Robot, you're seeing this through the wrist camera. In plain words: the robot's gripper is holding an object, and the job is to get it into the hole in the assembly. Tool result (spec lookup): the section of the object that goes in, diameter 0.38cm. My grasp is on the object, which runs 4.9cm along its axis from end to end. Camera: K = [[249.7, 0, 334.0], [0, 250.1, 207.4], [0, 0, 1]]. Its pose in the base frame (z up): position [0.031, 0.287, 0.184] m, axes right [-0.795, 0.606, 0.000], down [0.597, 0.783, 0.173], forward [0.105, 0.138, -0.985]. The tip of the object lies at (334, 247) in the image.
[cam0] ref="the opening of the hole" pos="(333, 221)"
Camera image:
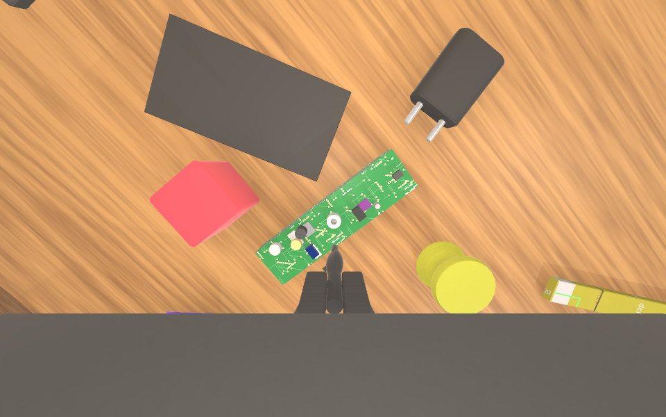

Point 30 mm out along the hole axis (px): (333, 234)
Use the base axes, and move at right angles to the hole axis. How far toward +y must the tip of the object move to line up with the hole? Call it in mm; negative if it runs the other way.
-6.3
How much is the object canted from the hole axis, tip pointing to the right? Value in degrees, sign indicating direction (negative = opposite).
0
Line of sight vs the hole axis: 13°
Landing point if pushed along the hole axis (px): (334, 232)
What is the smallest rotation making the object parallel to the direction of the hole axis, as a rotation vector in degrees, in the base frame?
[4, -3, 0]
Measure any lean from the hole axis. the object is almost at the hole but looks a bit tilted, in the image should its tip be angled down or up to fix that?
its tip should be angled down.
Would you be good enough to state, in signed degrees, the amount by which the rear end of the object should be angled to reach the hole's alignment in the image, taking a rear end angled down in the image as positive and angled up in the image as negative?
-5°
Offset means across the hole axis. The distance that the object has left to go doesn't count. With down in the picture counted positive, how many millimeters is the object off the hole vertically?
7.5 mm
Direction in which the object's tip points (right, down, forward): [0.00, -0.26, 0.97]
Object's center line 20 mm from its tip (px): (334, 265)
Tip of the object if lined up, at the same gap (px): (333, 234)
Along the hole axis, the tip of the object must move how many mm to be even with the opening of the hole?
Can't tell exactly from nearly end-on: roughly 26 to 43 mm. A look from the side would settle it.
